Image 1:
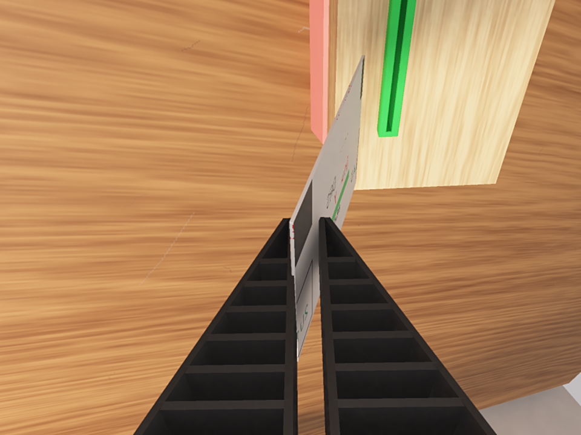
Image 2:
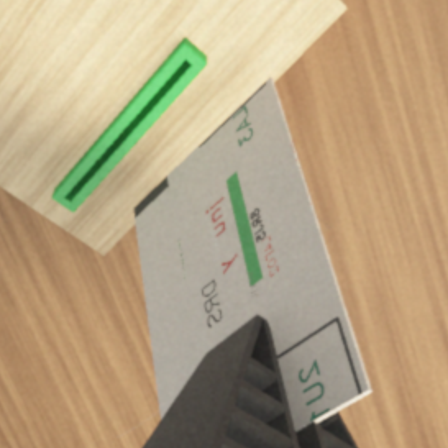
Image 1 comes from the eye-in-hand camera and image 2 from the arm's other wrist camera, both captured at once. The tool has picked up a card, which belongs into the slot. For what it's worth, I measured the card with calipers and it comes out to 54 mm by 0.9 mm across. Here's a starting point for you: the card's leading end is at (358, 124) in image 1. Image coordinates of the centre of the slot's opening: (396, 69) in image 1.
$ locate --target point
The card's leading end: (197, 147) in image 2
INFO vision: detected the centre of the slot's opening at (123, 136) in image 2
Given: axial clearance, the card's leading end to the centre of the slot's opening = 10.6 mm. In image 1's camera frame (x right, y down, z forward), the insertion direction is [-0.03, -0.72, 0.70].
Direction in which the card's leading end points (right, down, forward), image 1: [0.28, -0.65, 0.71]

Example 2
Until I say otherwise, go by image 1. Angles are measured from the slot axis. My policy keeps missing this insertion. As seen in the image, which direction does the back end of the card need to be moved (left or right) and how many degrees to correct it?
Right, 16 degrees

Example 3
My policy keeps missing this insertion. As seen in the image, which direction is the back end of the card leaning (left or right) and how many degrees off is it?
Left, 16 degrees

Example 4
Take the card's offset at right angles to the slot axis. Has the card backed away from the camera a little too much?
Yes

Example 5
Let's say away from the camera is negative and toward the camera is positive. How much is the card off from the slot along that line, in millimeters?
-11.1 mm
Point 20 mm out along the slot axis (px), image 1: (406, 101)

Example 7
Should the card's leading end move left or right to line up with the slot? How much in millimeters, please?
Right, 17.6 mm

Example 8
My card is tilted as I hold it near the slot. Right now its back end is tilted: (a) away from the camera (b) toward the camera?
b

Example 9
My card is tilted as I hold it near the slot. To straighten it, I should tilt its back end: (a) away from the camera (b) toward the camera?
a
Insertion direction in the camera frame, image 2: [0.01, -0.66, 0.75]
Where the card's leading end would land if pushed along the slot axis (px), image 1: (355, 107)

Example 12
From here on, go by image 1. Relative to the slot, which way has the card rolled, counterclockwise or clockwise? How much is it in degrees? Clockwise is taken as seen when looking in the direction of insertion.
0 degrees

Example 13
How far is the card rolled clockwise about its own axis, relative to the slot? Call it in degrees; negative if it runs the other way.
0
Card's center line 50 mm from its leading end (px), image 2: (230, 303)
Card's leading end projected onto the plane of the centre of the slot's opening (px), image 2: (199, 128)
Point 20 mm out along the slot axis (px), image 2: (114, 173)

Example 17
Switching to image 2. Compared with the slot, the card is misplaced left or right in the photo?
Right

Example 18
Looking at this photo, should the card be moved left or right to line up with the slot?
It should be moved left.
